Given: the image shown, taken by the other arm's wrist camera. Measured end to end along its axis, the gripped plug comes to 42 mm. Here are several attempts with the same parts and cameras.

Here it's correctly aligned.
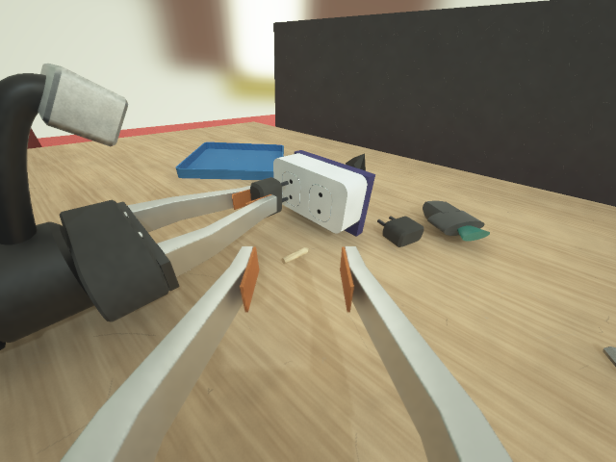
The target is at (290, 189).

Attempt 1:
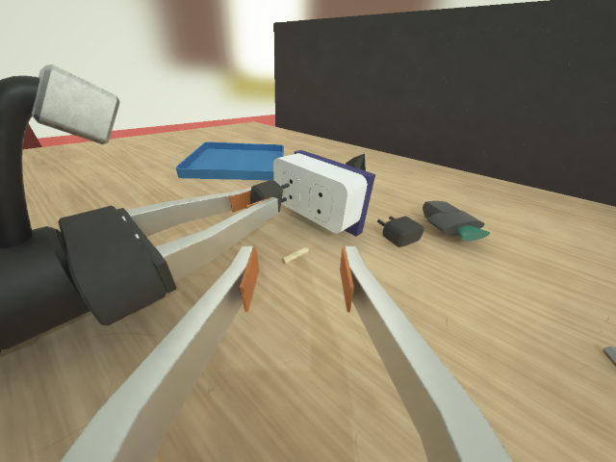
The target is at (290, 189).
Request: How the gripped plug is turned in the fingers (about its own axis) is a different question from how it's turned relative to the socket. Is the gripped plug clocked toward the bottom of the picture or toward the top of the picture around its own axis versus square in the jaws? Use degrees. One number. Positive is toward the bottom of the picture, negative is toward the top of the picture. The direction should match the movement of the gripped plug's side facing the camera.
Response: 17
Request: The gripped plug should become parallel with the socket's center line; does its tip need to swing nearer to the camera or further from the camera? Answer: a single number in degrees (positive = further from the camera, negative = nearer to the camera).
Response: 1
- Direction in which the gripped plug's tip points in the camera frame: [0.70, -0.40, 0.60]

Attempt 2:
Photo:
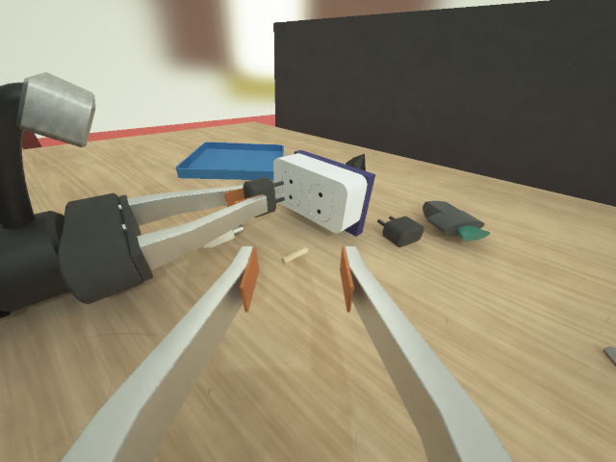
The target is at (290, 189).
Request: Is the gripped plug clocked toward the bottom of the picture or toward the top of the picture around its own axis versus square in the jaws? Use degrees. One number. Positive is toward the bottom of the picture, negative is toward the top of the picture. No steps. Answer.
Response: -3
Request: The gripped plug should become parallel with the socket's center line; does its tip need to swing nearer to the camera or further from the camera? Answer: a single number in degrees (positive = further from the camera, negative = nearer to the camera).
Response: 8
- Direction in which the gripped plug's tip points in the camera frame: [0.80, -0.33, 0.51]

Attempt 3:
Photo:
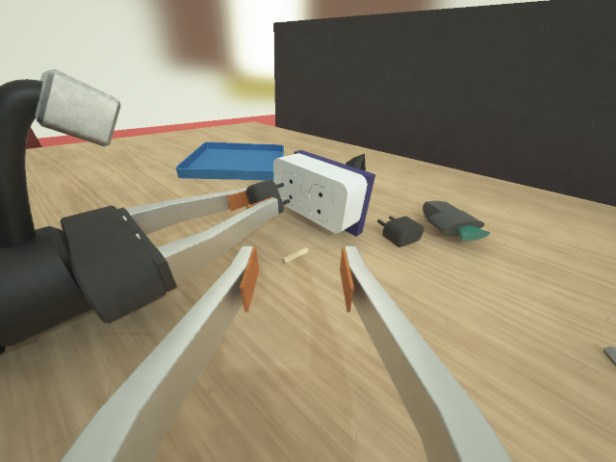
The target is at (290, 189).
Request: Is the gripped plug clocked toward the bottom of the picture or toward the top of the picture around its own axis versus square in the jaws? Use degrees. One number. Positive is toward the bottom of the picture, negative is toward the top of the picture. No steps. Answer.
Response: -28
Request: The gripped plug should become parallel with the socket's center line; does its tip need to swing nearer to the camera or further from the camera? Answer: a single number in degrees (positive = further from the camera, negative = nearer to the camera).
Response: 0
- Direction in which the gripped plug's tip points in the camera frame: [0.69, -0.37, 0.62]

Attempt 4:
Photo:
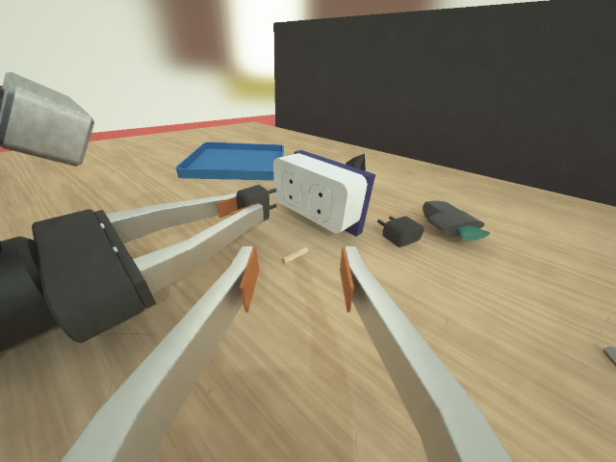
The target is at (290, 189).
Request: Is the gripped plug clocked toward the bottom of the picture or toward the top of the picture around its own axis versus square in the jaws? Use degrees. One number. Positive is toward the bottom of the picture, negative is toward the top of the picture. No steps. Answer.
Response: 0
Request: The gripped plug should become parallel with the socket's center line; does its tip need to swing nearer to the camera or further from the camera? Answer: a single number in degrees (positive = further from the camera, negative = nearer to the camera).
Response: 1
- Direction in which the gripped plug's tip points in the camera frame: [0.70, -0.37, 0.61]

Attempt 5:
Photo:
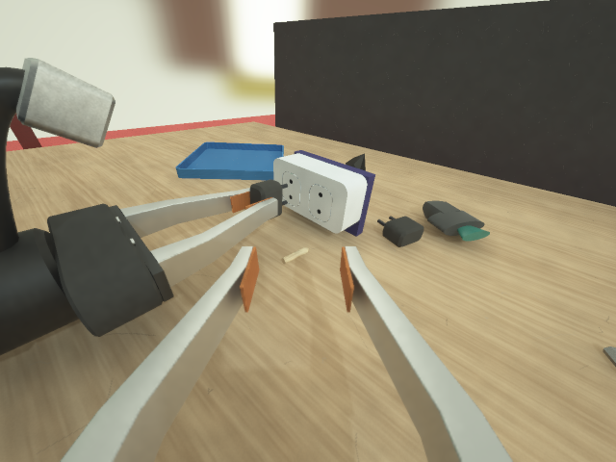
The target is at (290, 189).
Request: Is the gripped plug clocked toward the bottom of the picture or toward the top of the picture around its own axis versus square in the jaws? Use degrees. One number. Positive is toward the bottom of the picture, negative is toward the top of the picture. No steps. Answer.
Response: -3
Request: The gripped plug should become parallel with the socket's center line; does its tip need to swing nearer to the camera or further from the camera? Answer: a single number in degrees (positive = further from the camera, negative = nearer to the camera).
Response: -6
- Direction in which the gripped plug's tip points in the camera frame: [0.63, -0.35, 0.69]

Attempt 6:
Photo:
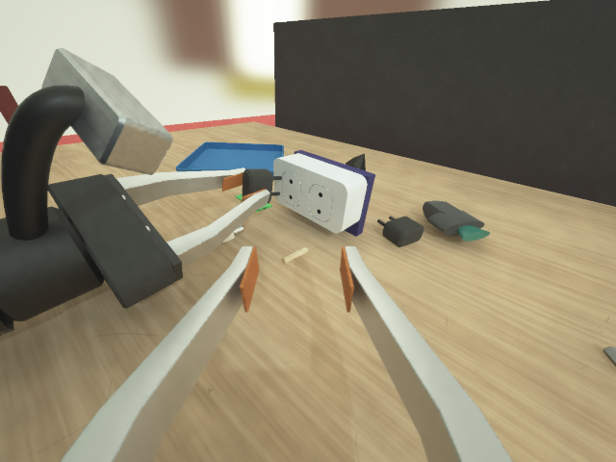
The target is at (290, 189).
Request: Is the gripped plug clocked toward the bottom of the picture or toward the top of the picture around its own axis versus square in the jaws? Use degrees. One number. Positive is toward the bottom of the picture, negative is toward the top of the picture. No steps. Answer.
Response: -20
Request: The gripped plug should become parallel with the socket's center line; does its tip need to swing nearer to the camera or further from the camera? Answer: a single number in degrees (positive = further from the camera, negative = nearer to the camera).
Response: 5
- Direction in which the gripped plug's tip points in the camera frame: [0.79, -0.16, 0.59]

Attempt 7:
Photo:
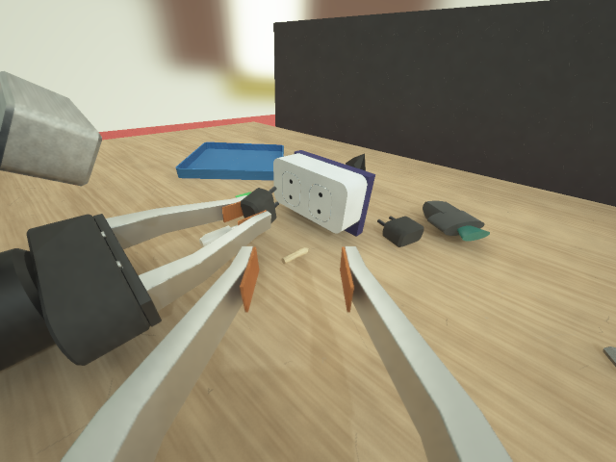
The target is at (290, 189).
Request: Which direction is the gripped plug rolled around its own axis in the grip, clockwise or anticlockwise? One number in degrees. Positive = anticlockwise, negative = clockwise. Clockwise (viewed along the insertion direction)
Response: 4
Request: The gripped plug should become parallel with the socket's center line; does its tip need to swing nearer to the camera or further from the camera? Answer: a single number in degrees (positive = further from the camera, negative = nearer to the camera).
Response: -6
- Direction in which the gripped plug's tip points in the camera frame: [0.50, -0.61, 0.62]
